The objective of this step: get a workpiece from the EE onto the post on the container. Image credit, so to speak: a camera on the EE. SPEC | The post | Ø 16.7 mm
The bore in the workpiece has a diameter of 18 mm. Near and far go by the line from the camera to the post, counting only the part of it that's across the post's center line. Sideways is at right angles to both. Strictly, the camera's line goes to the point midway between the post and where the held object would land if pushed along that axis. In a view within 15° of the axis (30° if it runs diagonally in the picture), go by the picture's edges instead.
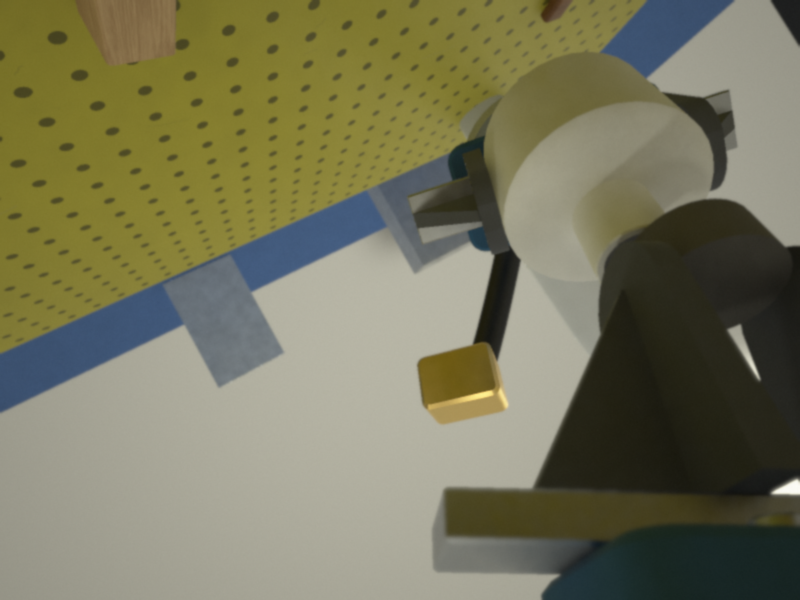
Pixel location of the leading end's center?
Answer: (688, 251)
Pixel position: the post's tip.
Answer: (640, 261)
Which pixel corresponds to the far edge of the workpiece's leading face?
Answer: (709, 285)
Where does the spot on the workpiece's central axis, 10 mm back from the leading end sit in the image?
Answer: (713, 285)
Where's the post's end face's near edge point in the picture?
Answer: (621, 235)
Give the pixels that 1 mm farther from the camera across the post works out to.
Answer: 3.8
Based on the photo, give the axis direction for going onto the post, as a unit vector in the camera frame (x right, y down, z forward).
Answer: [-0.02, -0.68, 0.74]
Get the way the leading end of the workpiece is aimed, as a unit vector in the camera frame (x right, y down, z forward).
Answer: [-0.02, -0.68, 0.74]
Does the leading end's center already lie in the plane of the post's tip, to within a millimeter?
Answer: Yes
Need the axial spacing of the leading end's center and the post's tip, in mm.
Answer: 0.2 mm
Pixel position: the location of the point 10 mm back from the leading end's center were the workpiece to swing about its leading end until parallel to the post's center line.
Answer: (713, 285)
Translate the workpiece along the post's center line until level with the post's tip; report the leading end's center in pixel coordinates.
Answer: (687, 250)
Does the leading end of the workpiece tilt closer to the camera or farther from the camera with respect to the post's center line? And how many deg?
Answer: 0°
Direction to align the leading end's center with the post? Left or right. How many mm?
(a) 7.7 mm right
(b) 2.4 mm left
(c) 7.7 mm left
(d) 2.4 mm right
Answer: c
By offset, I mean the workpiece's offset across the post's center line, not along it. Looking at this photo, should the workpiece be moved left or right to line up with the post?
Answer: It should be moved left.
